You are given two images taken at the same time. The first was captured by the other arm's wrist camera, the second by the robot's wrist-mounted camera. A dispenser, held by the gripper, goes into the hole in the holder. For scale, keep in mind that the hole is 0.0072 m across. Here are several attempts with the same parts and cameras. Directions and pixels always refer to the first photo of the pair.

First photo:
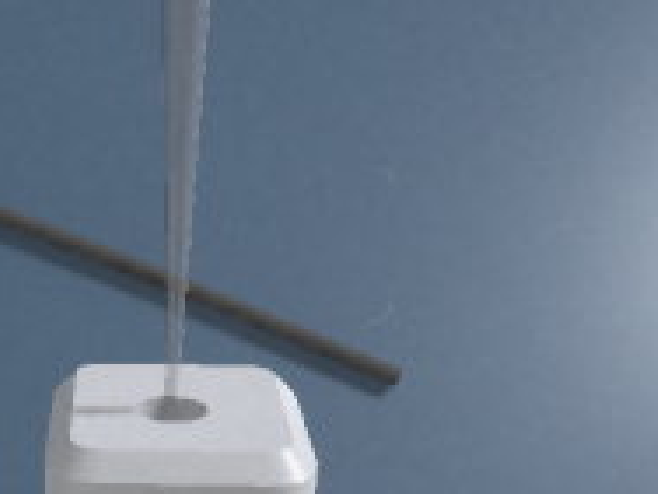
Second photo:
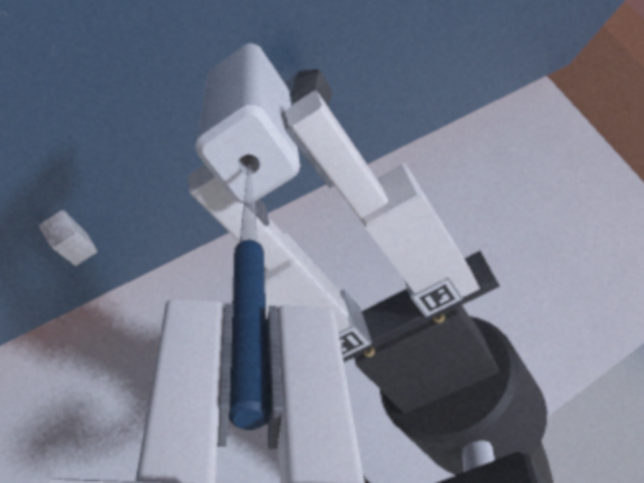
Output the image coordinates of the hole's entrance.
[171, 409]

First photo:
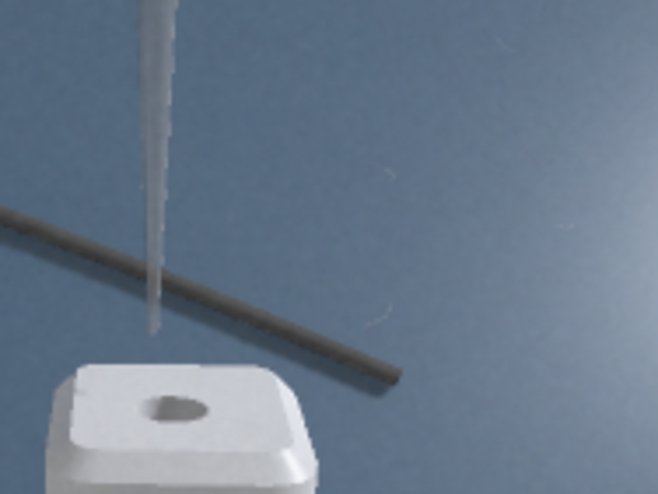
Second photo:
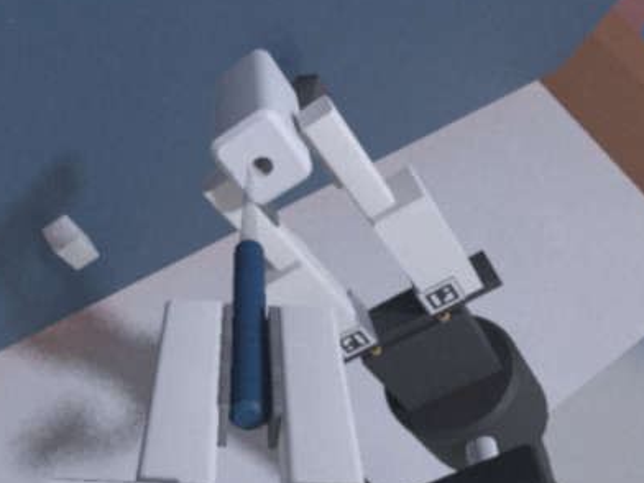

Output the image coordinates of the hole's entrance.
[171, 409]

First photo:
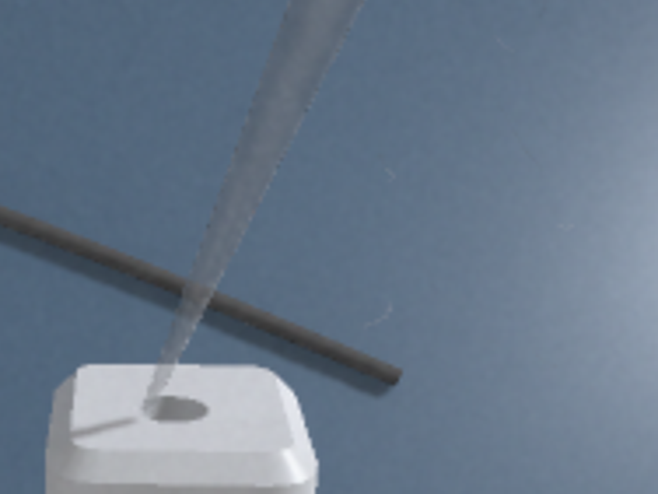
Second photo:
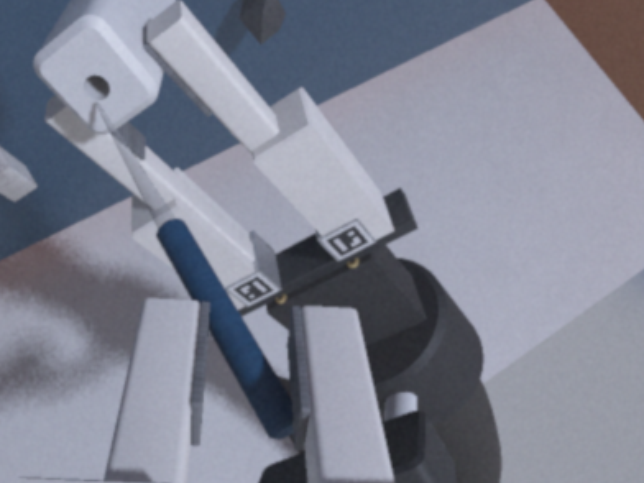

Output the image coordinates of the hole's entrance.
[171, 409]

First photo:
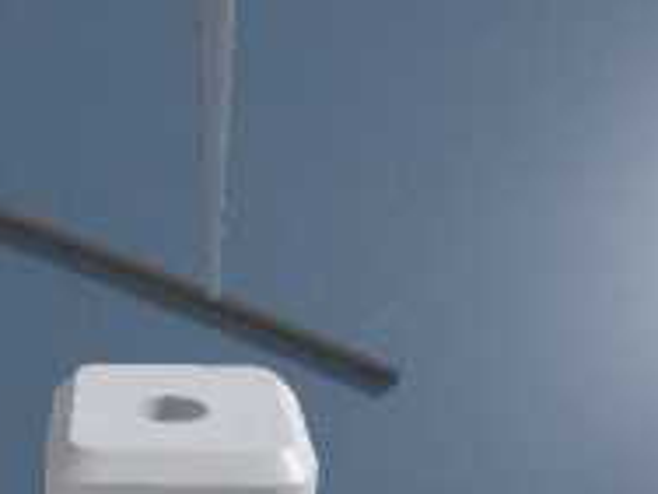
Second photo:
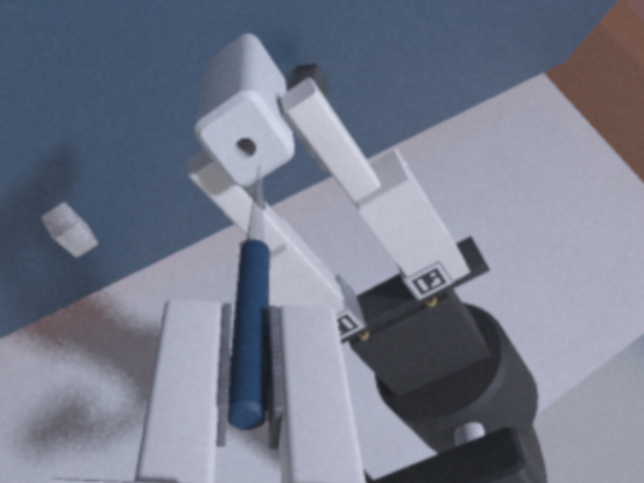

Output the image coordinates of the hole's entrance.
[171, 409]

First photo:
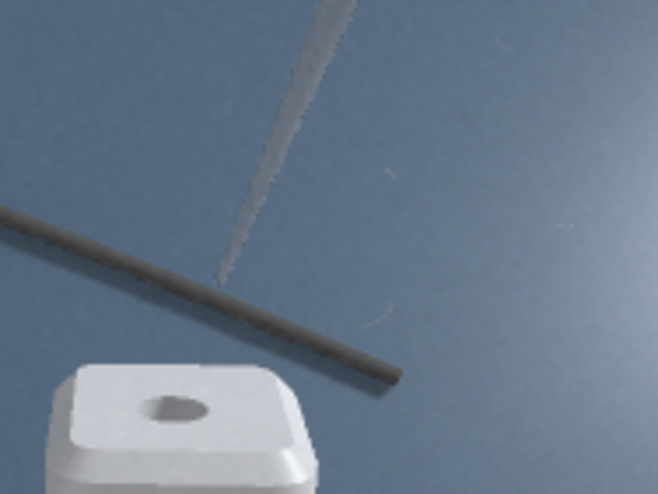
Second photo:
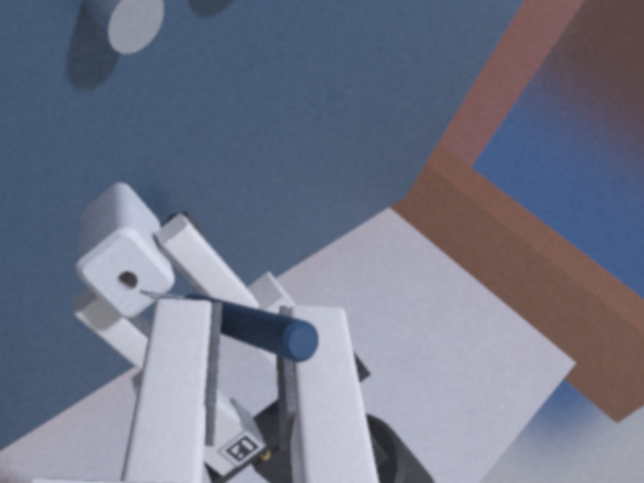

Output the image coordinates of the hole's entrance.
[171, 409]
